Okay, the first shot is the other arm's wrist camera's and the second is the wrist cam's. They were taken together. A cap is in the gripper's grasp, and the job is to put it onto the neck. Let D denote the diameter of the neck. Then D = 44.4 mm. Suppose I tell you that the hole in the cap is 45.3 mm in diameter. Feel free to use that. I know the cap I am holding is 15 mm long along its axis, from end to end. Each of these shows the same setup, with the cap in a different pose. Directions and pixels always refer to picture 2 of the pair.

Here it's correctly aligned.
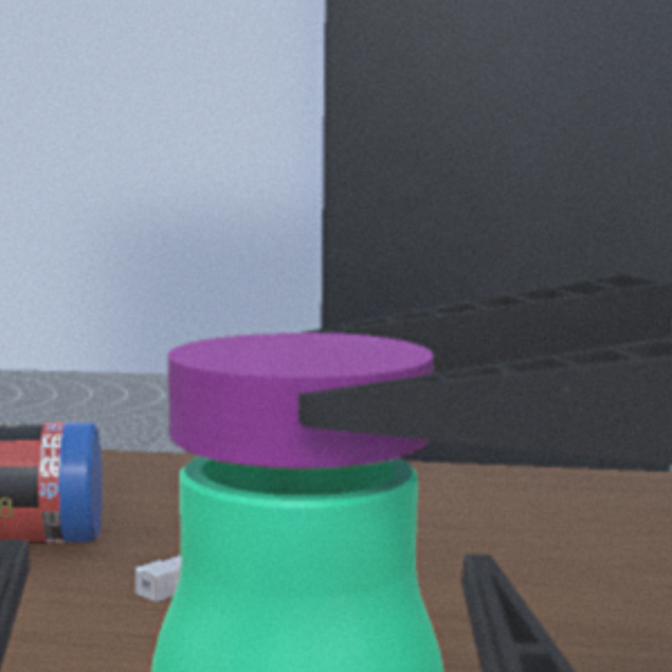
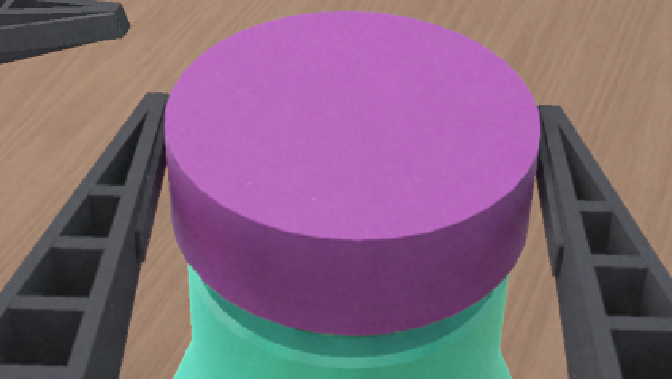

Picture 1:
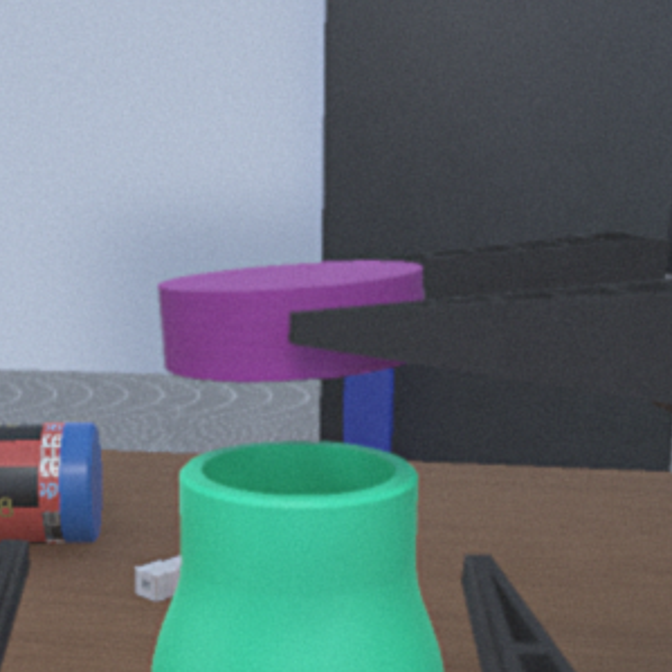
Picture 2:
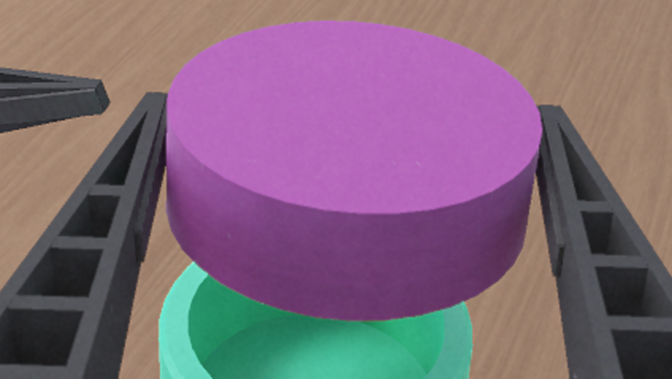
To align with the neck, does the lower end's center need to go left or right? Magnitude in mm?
Left, 3.4 mm

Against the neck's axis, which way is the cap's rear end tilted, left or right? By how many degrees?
Right, 1°

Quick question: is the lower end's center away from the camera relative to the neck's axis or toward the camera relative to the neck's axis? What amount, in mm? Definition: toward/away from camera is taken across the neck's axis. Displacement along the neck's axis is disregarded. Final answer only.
Away, 0.2 mm

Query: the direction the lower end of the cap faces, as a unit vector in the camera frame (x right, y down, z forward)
[-0.06, 0.91, 0.41]

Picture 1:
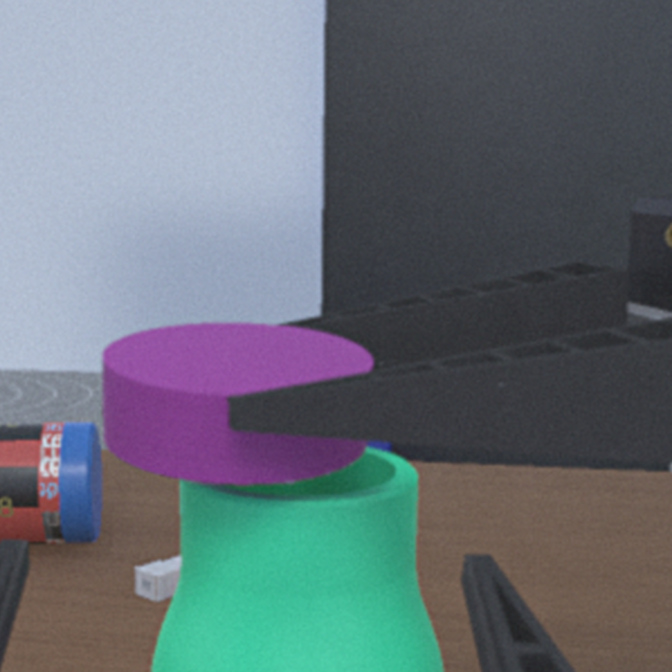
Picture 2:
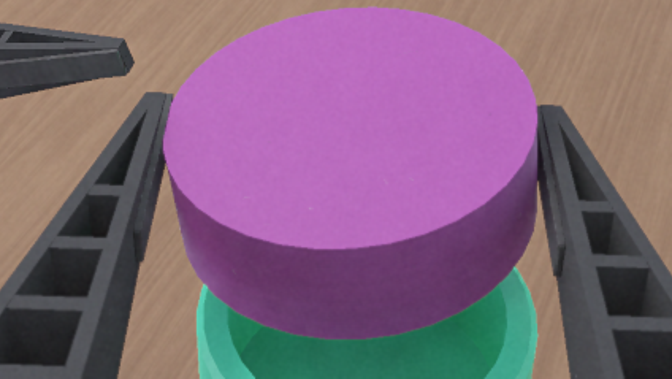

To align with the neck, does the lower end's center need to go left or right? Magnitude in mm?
Right, 1.7 mm

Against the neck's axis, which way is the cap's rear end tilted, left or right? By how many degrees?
Left, 6°

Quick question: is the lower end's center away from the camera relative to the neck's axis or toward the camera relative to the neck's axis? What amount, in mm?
Away, 12.2 mm

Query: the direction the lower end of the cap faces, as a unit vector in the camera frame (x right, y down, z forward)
[0.09, 0.84, 0.54]

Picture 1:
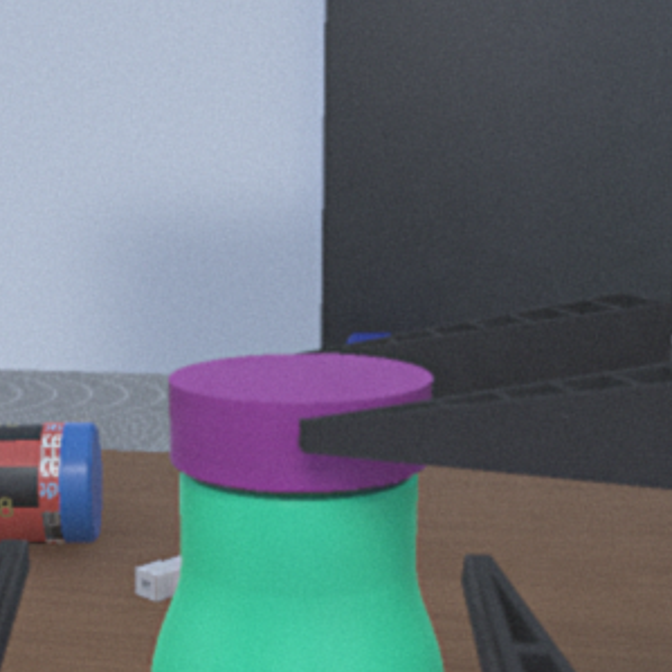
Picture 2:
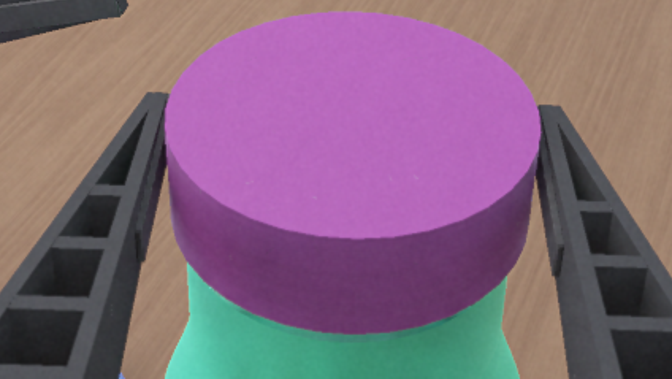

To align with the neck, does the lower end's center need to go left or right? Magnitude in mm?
Left, 0.1 mm

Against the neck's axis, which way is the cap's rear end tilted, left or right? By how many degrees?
0°

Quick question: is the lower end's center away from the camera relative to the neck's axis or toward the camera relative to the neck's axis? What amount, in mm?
Toward, 0.2 mm

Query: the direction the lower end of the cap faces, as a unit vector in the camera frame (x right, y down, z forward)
[-0.02, 0.86, 0.51]

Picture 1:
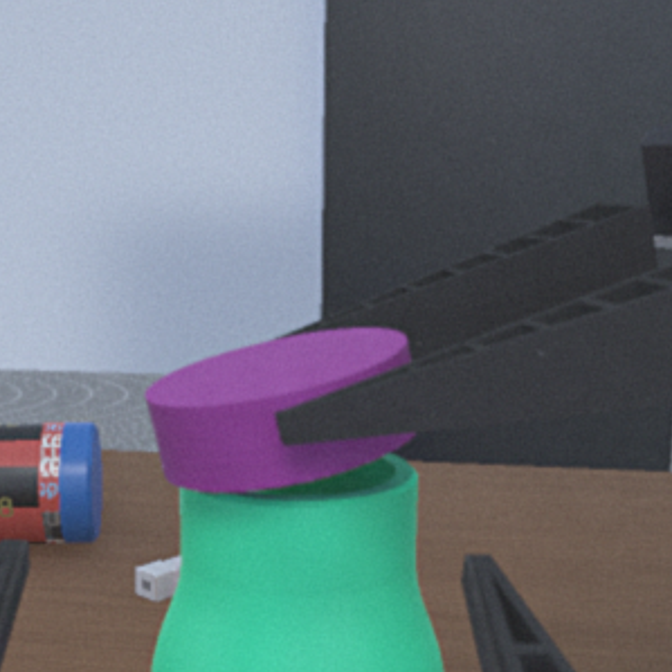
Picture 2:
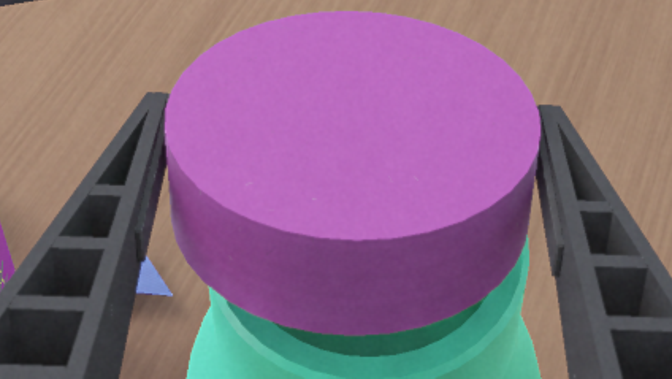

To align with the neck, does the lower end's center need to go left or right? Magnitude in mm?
Right, 2.4 mm

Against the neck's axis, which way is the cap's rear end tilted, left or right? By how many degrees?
Right, 1°

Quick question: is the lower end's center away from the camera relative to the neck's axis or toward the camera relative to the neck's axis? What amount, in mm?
Away, 1.9 mm

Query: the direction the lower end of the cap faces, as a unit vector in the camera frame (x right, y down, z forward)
[-0.02, 0.86, 0.51]
